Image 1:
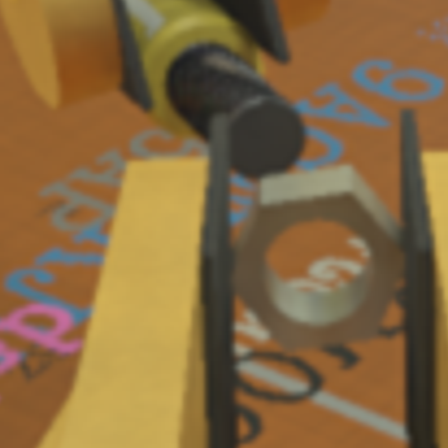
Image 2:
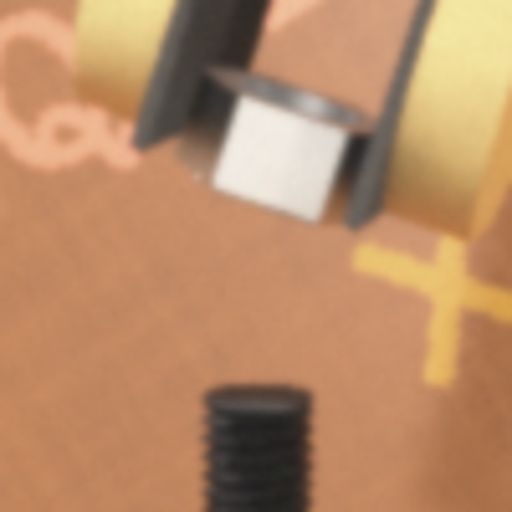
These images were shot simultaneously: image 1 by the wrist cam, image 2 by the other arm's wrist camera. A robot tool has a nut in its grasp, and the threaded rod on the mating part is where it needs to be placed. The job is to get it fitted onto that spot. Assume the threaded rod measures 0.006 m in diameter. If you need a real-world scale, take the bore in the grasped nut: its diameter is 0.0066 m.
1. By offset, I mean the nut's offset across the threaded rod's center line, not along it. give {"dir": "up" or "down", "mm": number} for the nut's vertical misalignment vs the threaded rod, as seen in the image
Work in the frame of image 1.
{"dir": "down", "mm": 3.7}
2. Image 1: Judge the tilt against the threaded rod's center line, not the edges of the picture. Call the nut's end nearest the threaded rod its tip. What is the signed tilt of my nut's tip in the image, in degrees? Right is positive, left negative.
18.1°
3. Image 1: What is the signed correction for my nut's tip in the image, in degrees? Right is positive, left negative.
-18.1°
